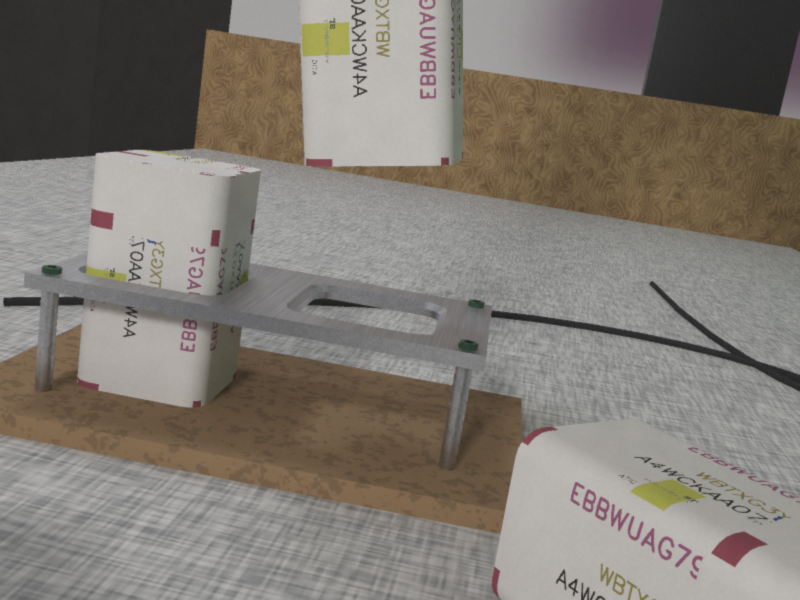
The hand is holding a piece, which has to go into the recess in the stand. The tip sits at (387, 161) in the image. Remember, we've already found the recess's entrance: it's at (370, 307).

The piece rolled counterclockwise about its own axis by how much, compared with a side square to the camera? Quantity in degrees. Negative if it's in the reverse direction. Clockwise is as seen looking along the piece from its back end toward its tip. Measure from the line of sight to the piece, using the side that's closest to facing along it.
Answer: -9
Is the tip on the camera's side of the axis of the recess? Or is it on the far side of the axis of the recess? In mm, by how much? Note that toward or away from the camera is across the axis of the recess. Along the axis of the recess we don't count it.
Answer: 8.0 mm to the camera's side
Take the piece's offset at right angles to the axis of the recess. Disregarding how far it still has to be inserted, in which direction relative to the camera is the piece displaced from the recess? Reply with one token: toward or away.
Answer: toward
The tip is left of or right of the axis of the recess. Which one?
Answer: Left
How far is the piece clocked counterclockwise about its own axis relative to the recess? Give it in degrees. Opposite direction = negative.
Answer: -2
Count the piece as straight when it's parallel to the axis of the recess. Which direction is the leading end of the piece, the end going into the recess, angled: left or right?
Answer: right
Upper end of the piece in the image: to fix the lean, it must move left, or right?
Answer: right
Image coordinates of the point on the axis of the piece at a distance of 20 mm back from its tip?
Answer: (386, 92)
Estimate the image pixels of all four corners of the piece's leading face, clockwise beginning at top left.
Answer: (299, 166), (333, 158), (464, 157), (451, 165)
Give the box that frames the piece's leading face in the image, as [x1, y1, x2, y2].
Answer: [299, 157, 464, 166]
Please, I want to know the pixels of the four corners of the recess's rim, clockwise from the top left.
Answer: (288, 309), (318, 283), (442, 305), (431, 335)
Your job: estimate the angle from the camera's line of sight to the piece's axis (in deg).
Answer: 87
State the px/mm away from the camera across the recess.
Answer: 0.7
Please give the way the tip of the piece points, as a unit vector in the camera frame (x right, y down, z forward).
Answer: [0.02, 0.98, 0.20]
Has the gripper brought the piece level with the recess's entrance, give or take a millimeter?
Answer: No
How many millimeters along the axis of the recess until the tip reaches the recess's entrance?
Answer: 46.5 mm
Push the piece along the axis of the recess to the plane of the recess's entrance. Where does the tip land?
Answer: (364, 312)
